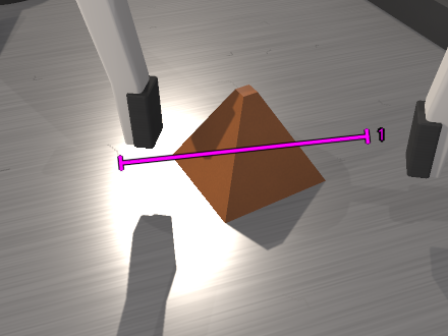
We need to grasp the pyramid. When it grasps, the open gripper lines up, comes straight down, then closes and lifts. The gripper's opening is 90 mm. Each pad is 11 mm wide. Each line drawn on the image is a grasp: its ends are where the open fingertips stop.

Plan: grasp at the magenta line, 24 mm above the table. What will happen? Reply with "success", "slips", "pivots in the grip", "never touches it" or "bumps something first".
slips
